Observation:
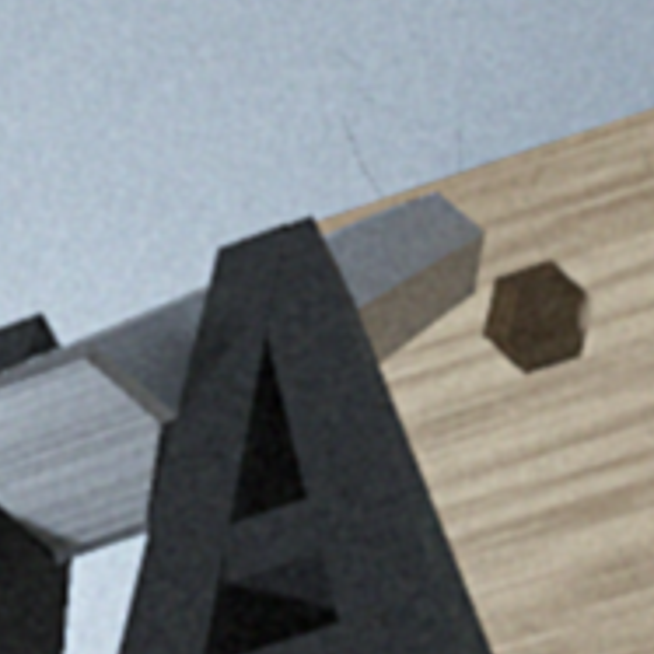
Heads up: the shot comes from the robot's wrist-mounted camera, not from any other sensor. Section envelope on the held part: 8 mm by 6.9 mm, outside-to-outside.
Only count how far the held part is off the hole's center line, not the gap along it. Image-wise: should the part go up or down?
Down

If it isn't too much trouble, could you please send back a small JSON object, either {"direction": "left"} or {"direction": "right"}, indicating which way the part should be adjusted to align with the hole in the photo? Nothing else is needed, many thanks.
{"direction": "right"}

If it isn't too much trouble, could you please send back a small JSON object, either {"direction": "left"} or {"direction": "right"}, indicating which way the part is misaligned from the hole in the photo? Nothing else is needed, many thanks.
{"direction": "left"}

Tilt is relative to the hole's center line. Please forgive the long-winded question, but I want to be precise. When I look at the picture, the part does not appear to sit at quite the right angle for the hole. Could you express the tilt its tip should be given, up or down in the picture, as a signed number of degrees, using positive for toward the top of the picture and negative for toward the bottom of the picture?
-10°

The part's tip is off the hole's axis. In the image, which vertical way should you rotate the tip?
Down

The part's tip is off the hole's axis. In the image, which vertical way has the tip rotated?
Up

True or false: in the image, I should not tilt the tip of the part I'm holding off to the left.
True

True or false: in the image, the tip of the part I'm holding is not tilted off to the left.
False
